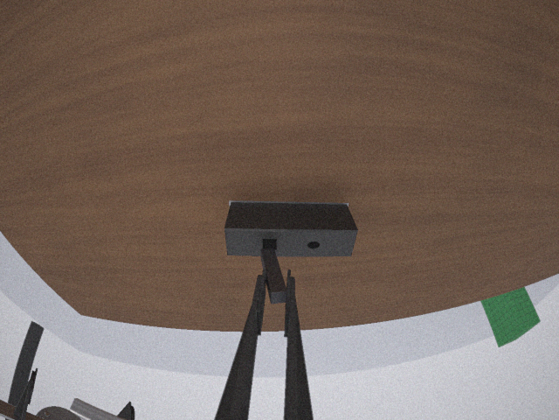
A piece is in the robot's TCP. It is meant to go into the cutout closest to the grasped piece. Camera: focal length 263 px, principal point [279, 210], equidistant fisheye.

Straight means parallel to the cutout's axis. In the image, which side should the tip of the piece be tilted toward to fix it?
Right

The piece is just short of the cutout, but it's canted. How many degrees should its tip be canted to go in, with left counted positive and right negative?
-9°

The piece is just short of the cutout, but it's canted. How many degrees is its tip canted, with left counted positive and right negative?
+9°

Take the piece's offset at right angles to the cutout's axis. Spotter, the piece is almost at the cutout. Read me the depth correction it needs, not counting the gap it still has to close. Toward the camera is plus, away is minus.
+3.1 mm

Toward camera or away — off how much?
3.1 mm away from the camera.

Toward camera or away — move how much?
3.1 mm toward the camera.

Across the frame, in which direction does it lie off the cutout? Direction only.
left

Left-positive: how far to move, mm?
-1.2 mm

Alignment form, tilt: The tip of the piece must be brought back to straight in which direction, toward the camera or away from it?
The tip must be brought back 6° toward the camera.

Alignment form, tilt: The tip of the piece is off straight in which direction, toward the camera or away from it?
The tip is off straight by 6° away from the camera.

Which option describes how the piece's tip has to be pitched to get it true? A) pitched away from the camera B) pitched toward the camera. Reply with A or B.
B
